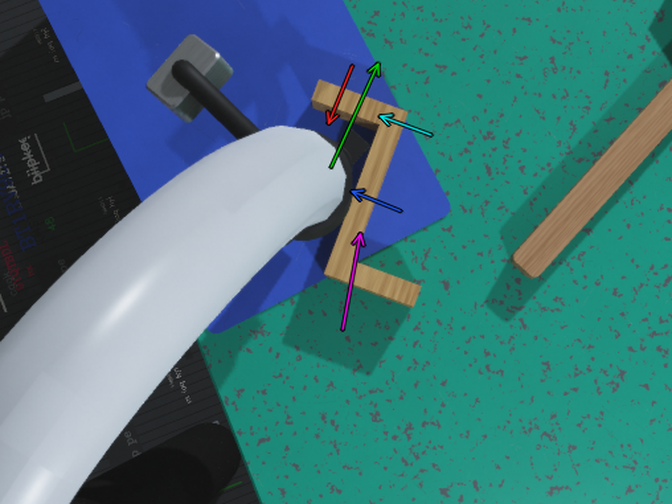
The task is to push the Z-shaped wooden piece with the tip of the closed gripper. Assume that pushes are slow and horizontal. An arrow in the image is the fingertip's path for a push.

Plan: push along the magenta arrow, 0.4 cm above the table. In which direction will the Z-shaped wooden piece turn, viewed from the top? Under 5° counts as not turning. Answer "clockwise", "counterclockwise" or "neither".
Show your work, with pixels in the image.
The push goes from (342, 329) to (360, 234).
In the image, it goes mostly up.
The center of mass is at (366, 195).
The push's line passes through the center of mass.
Pushing up, through the center of mass, slides it with almost no turn.
Answer: neither
